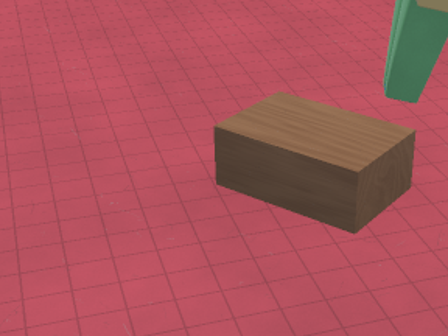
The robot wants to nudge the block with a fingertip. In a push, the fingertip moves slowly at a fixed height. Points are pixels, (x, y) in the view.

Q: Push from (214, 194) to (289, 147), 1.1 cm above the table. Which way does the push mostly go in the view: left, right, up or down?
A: right

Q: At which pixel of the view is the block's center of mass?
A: (314, 157)

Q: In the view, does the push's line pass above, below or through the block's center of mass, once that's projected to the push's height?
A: Above it

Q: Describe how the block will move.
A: It slides, and turns clockwise by about 50° (seen from above).
